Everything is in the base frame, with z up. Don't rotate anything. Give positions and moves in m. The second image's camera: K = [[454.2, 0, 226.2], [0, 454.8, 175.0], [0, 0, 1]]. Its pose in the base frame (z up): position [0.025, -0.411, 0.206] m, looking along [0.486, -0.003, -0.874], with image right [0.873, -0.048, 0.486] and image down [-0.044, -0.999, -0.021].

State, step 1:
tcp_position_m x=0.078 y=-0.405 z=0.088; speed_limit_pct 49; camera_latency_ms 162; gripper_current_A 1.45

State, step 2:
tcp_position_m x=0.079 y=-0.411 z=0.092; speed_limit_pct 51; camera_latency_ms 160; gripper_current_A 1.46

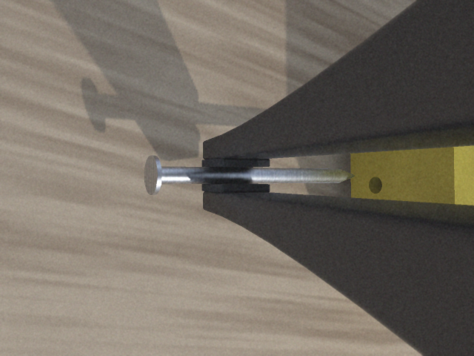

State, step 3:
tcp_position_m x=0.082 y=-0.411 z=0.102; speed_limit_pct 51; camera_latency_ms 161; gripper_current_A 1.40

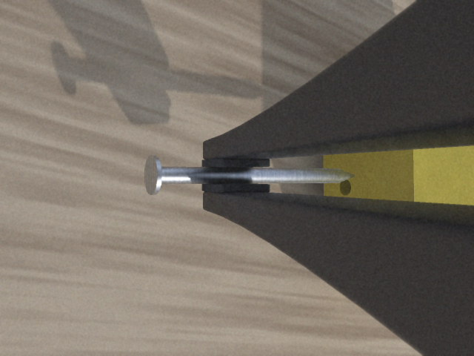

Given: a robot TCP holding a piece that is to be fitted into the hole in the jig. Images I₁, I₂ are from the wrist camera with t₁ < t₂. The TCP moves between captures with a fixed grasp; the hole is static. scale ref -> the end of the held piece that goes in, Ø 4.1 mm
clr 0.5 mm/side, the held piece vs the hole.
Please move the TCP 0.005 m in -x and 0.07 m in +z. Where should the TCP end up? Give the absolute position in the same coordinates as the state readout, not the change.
x=0.077 y=-0.411 z=0.172
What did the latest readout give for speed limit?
51%
